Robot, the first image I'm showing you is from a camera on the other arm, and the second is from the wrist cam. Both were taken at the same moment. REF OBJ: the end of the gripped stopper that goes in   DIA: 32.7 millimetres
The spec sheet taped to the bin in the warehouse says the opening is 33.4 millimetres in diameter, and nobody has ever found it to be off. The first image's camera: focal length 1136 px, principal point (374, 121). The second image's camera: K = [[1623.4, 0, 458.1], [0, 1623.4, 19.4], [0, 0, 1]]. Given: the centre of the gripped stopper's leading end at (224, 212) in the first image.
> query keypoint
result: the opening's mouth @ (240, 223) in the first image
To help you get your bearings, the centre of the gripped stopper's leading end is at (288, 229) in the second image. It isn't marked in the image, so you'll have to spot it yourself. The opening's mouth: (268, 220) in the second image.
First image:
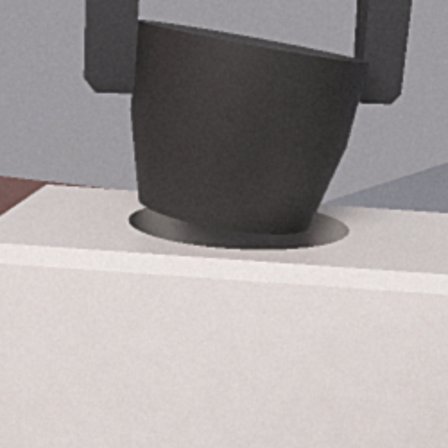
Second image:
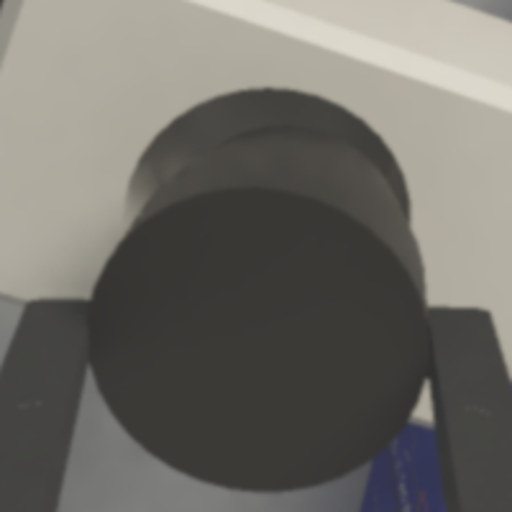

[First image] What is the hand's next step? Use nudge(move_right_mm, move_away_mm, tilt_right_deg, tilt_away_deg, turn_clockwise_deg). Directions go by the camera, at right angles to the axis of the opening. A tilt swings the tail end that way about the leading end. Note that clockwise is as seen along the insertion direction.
nudge(2.4, 0.2, -6, -1, 0)
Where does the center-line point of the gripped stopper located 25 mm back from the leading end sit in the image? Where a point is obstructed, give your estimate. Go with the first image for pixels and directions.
(253, 49)
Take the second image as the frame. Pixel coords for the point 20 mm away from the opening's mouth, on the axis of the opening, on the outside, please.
(265, 305)
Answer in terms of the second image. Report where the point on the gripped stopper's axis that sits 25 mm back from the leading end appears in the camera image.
(259, 338)
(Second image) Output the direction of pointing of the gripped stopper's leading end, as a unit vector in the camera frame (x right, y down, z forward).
[0.02, -0.32, 0.95]
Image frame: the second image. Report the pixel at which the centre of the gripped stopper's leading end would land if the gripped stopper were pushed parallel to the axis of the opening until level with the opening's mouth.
(288, 223)
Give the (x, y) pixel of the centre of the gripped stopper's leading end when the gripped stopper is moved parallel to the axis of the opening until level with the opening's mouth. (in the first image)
(224, 222)
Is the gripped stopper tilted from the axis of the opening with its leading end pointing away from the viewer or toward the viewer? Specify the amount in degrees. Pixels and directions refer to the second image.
0°
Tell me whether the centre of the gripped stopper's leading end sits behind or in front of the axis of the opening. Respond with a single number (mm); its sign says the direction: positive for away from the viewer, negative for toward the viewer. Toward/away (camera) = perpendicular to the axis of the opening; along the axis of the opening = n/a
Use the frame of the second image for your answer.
0.3
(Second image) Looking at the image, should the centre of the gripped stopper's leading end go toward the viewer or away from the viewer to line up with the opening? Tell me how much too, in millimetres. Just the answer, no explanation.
toward, 0.3 mm
